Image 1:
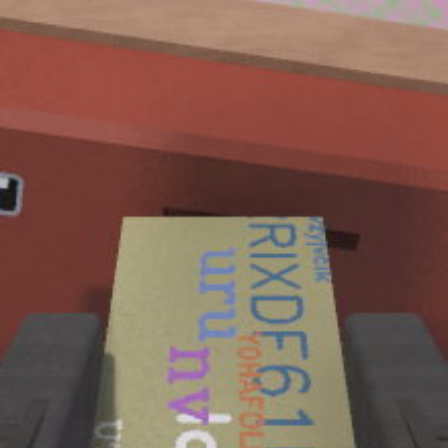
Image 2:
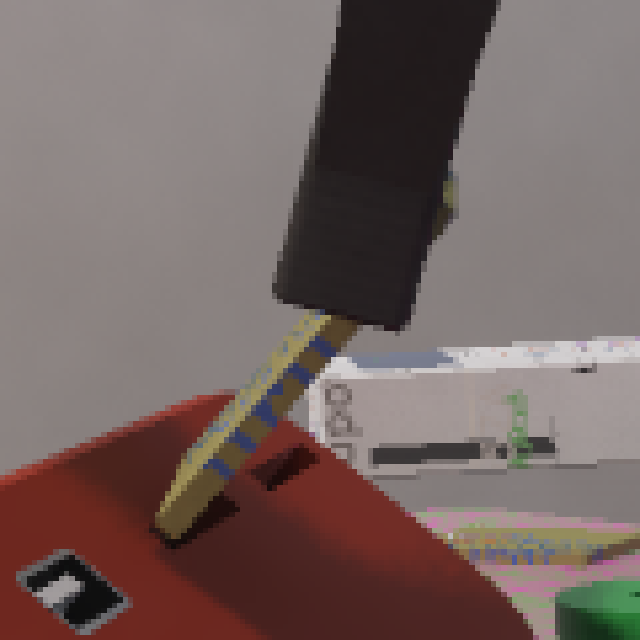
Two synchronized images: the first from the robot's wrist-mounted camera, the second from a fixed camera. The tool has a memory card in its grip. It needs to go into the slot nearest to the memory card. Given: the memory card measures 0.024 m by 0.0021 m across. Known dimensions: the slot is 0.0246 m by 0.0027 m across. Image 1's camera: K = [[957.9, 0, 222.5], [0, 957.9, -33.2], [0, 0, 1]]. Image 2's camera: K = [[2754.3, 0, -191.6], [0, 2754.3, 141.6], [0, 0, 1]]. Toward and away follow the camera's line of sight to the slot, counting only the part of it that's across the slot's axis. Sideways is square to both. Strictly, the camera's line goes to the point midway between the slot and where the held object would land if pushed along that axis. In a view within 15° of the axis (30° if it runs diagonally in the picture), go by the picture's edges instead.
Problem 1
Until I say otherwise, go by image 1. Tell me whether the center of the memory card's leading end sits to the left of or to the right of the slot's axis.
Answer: Left
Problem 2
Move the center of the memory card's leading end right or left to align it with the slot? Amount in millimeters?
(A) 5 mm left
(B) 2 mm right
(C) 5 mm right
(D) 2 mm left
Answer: C
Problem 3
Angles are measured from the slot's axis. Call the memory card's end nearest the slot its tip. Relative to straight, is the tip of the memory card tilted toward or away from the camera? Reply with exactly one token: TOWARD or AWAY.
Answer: TOWARD
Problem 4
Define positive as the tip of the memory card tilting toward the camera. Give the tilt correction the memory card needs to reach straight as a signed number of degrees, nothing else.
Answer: -3
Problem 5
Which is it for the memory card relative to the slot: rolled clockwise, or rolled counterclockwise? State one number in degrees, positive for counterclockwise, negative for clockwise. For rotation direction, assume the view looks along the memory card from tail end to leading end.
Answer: 9
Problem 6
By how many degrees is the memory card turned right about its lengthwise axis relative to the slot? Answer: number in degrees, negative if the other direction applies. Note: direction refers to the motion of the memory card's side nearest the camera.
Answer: -9
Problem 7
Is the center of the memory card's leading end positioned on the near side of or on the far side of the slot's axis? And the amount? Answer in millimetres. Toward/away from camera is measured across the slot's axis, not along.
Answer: Near side, 2 mm
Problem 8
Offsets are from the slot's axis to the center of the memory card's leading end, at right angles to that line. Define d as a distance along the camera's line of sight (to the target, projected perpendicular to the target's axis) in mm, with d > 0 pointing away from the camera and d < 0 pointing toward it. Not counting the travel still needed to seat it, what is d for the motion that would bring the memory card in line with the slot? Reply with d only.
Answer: 2
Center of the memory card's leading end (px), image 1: (222, 223)
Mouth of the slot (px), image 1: (261, 229)
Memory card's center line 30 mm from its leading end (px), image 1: (222, 439)
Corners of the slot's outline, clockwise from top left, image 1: (164, 206), (360, 234), (356, 251), (161, 224)
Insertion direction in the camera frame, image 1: [0.01, -0.39, 0.92]
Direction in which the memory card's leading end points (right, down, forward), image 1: [0.00, -0.43, 0.90]
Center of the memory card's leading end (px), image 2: (180, 496)
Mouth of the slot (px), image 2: (196, 518)
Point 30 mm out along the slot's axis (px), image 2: (427, 224)
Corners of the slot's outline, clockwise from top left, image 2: (145, 528), (216, 488), (242, 509), (173, 551)
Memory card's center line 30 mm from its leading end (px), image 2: (430, 205)
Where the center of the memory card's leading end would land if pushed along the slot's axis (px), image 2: (166, 514)
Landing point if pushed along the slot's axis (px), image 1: (223, 213)
